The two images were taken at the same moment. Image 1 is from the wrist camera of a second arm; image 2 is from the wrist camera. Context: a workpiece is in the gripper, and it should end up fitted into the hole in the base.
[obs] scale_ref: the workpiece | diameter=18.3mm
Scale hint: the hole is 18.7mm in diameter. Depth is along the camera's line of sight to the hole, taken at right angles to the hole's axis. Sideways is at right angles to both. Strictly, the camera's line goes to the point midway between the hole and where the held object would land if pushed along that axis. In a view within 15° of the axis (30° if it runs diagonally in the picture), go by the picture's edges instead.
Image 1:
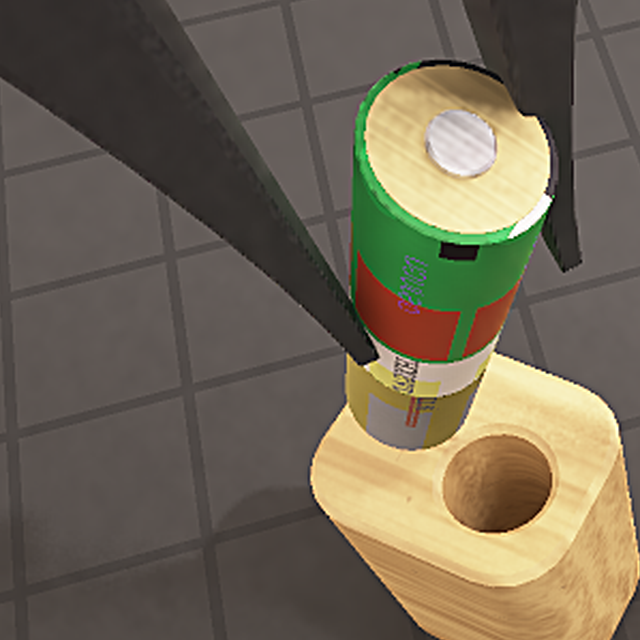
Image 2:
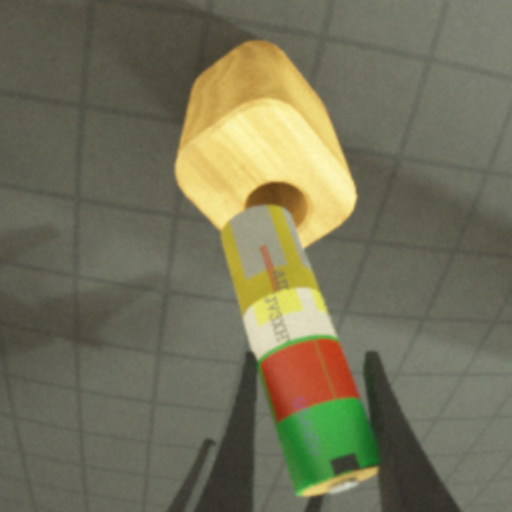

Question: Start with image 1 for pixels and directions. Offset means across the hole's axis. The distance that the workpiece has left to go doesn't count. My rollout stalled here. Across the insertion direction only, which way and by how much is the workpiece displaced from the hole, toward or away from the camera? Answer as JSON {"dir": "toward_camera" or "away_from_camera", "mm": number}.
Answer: {"dir": "away_from_camera", "mm": 8.1}
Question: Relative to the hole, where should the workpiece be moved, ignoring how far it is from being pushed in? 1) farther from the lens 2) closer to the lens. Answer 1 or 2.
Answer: 2
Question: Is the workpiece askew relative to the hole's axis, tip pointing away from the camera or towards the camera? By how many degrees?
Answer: Away, 19°
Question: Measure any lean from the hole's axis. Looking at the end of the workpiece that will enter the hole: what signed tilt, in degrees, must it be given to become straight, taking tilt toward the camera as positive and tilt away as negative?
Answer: 19°
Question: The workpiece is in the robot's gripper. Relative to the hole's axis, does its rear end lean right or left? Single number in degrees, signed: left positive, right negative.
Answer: -13
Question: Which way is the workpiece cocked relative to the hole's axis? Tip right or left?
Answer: Left
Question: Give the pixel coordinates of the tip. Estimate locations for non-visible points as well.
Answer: (409,392)
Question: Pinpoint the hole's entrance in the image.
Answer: (495,479)
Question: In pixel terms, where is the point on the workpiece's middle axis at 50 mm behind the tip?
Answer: (443,230)
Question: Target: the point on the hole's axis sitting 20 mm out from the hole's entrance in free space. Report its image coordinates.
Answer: (469,418)
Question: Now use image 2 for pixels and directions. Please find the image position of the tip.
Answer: (256,227)
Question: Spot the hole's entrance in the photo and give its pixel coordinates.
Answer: (276,211)
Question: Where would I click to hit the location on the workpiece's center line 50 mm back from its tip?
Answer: (318,415)
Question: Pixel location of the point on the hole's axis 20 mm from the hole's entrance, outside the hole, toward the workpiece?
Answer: (281,253)
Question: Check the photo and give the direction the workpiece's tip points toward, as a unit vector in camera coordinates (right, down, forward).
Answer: [-0.27, -0.67, 0.69]
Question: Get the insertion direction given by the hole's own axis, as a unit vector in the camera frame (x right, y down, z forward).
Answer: [-0.06, -0.41, 0.91]
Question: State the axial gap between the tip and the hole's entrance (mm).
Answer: 20.2 mm
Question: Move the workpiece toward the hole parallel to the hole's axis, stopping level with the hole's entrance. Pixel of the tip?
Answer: (254,187)
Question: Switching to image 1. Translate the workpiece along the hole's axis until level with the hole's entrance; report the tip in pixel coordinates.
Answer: (442,456)
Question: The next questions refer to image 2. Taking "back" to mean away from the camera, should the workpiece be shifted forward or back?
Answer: back
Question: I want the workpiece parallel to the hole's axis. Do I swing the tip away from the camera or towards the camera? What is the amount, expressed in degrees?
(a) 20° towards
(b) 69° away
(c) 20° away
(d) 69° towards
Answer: c
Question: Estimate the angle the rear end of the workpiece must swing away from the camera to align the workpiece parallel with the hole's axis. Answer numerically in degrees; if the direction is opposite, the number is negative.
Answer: -20
